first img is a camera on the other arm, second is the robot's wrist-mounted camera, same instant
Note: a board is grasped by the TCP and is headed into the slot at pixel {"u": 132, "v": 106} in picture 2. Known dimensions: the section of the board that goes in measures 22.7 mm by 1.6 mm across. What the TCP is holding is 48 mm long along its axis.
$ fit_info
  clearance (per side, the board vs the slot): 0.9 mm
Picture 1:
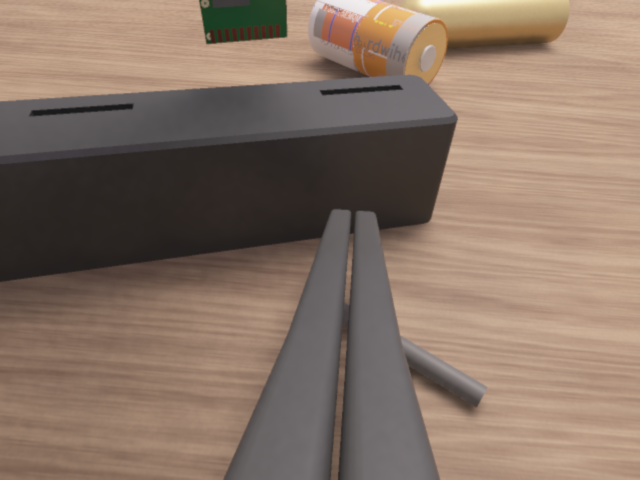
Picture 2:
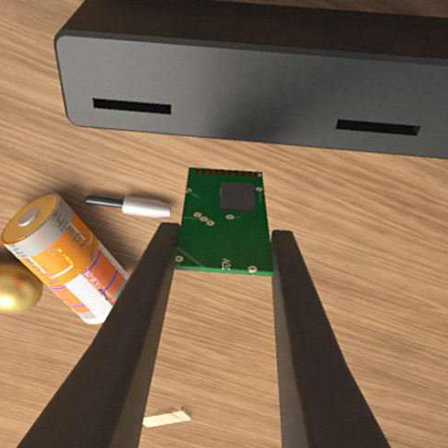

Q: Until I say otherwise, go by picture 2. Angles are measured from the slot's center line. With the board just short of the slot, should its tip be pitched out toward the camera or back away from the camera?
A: Out toward the camera
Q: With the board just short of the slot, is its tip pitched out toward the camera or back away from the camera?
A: Back away from the camera
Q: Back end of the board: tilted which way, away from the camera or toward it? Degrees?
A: Toward the camera, 7°
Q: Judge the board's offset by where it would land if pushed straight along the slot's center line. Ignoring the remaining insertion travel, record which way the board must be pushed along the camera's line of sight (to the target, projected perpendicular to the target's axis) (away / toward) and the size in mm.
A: Toward, 7 mm
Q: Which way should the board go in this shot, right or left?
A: It should go left.
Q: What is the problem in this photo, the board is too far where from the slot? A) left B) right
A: B
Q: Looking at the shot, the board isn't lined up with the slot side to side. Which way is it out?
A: Right
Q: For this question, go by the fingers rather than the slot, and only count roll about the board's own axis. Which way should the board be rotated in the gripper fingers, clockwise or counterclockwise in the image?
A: Counterclockwise
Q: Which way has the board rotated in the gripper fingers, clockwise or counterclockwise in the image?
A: Clockwise
